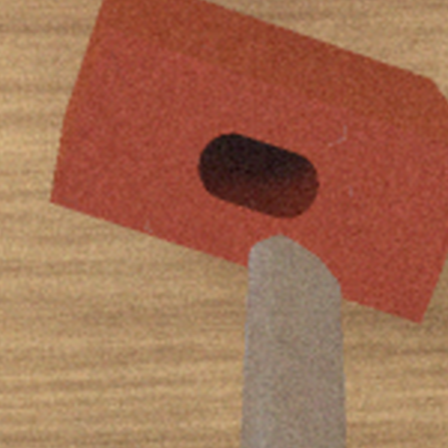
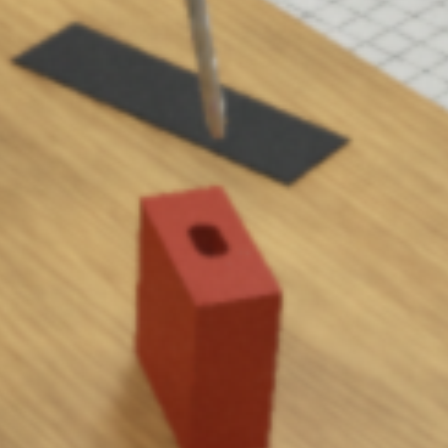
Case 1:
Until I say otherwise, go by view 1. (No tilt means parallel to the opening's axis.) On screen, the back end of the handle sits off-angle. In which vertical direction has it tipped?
Down
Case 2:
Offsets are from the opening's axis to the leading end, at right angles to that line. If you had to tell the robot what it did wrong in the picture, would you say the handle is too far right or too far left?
I'd say it's too far right.
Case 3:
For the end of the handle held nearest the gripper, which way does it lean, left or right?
left
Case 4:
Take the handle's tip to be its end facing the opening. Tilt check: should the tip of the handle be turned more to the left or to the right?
left
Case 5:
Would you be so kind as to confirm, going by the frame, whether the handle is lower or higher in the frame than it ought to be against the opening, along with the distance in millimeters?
Lower, 0.7 mm
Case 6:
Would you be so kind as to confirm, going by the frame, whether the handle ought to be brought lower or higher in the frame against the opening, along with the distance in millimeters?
Higher, 0.7 mm
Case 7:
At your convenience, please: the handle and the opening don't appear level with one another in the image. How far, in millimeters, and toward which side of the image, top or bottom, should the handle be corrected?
Toward the top, 0.7 mm
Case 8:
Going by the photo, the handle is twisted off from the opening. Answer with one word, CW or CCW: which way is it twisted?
CW
